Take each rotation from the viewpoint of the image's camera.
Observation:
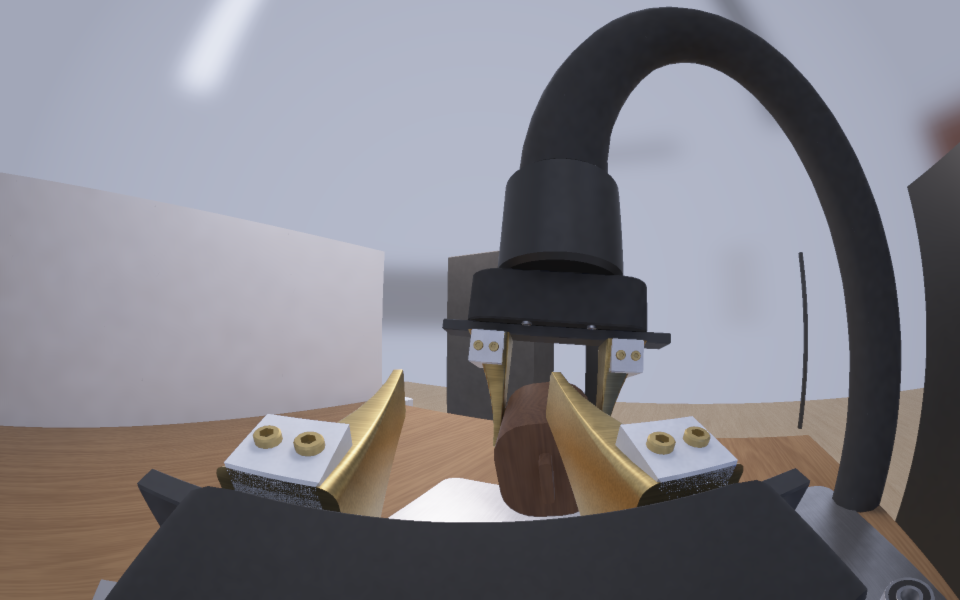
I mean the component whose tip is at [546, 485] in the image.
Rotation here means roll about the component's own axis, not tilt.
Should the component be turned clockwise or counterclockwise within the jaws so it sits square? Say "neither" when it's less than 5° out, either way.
clockwise
